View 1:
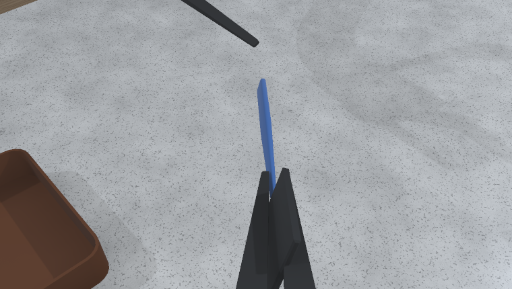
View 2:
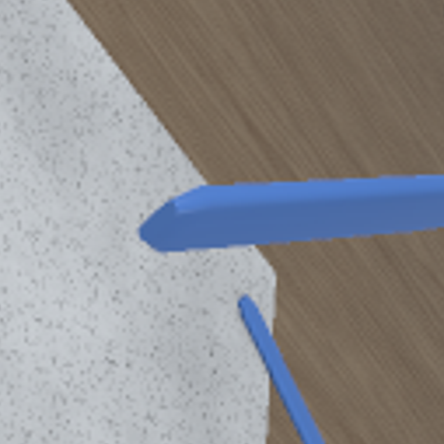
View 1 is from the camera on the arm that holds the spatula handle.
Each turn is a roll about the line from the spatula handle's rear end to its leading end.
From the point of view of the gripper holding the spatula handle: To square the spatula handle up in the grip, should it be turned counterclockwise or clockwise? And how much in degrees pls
Counterclockwise, 18 deg
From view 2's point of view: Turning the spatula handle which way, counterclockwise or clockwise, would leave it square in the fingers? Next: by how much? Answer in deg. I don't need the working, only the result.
Clockwise, 18 deg
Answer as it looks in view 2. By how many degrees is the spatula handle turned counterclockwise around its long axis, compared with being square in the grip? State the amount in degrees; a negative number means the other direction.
18
